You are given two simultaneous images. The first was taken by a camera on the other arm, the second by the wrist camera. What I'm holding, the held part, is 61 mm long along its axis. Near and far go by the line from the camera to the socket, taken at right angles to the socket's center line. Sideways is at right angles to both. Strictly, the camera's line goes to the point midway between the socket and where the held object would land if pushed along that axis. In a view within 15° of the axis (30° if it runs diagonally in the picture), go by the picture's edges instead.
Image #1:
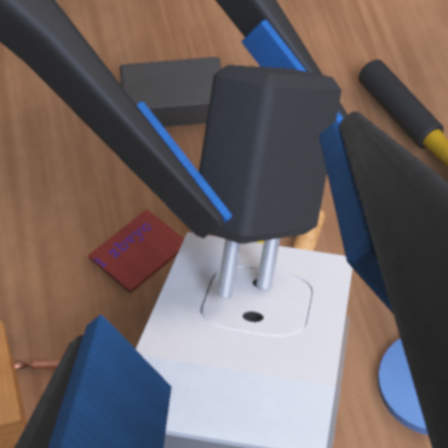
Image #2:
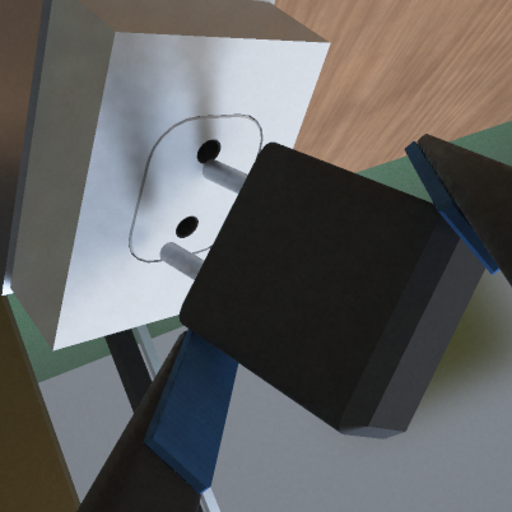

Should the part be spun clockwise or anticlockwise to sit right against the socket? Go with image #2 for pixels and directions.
anticlockwise

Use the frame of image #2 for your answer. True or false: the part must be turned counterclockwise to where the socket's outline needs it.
True

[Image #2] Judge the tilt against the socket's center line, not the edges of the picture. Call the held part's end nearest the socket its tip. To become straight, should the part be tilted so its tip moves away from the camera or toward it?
It should be tilted so its tip moves toward the camera.

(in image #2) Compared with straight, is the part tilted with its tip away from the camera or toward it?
It's tilted with its tip away from the camera.

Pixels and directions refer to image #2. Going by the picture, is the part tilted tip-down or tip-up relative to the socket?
tip-down

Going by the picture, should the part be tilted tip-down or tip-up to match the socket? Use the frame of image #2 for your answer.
tip-up

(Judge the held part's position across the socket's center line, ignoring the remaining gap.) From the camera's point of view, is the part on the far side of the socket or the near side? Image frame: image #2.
The near side

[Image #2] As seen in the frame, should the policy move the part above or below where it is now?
Above

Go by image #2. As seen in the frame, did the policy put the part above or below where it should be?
Below
